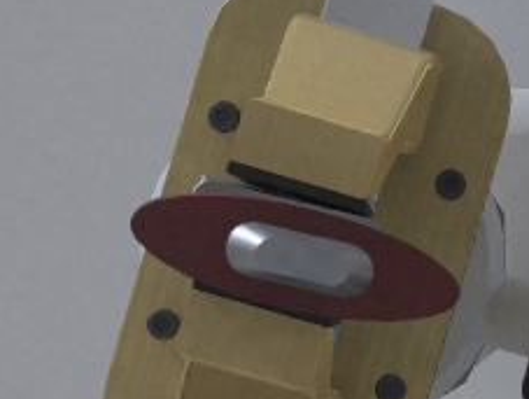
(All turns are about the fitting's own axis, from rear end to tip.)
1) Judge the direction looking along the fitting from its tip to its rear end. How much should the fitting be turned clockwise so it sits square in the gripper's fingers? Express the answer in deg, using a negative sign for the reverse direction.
3
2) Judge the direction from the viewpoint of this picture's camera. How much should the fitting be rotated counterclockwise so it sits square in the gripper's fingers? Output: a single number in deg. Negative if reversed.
-3
